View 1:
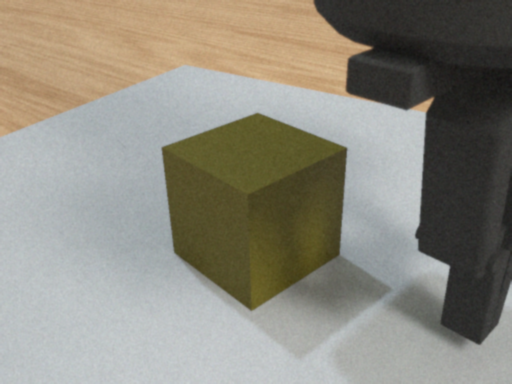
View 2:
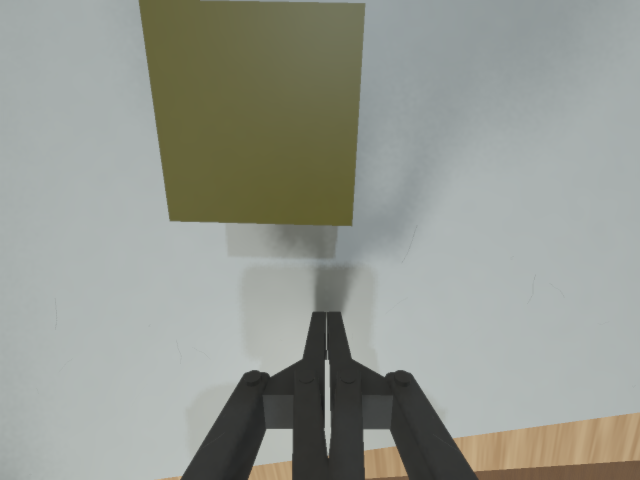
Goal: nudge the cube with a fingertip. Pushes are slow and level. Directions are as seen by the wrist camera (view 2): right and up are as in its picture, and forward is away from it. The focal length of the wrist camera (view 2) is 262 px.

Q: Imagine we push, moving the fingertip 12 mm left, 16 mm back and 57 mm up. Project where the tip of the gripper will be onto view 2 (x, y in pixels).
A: (294, 182)

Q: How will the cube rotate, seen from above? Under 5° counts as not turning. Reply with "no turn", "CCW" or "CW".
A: no turn
